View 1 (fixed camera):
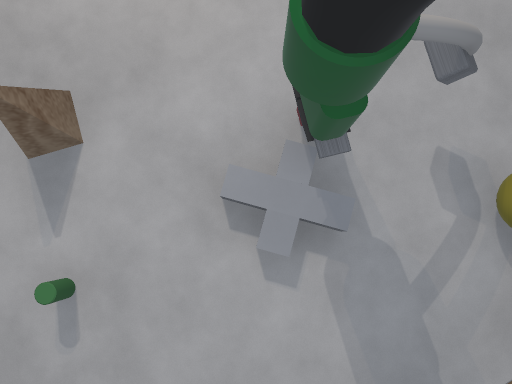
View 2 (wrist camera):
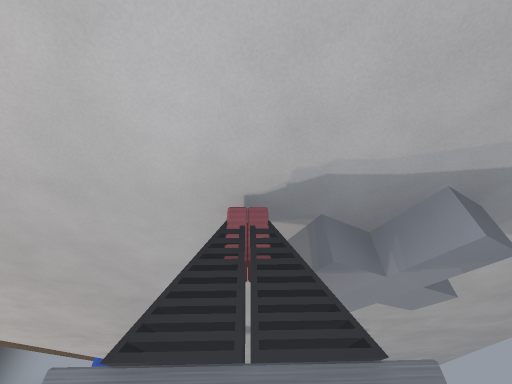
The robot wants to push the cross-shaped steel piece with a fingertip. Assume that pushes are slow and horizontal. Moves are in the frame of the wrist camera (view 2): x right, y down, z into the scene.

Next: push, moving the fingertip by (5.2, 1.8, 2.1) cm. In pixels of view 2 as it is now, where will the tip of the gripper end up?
(348, 249)

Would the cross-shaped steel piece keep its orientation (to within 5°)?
Yes
